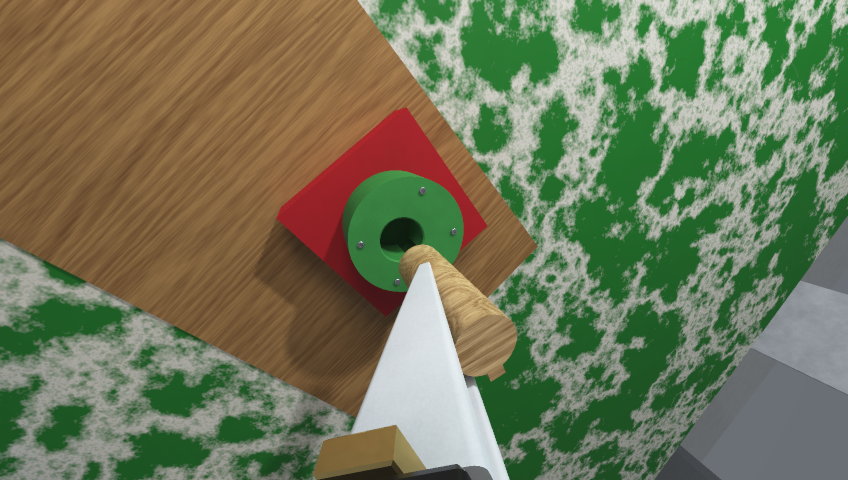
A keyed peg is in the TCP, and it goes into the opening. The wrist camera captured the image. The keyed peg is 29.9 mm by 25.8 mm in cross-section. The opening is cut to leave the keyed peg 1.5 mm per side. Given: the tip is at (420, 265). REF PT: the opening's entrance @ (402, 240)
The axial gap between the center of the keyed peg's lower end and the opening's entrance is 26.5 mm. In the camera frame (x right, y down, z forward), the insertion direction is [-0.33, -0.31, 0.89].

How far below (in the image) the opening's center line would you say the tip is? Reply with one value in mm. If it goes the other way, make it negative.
7

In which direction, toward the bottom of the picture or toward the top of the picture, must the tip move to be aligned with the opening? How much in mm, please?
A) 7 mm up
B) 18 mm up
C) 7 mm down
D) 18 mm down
A

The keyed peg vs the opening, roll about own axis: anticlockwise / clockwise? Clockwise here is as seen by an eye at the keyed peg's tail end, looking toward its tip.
clockwise

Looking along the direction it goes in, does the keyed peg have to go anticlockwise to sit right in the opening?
Yes

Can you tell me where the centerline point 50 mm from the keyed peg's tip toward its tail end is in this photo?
(456, 310)

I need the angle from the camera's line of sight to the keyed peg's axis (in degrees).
30 degrees

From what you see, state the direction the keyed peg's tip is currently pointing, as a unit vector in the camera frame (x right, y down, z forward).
[-0.33, -0.31, 0.89]

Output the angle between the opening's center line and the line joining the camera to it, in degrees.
24 degrees

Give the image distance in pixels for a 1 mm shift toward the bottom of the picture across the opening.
1.5

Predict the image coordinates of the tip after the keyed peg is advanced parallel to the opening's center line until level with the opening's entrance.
(407, 250)

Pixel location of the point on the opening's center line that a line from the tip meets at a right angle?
(414, 254)

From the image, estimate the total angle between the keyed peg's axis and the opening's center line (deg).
0 degrees
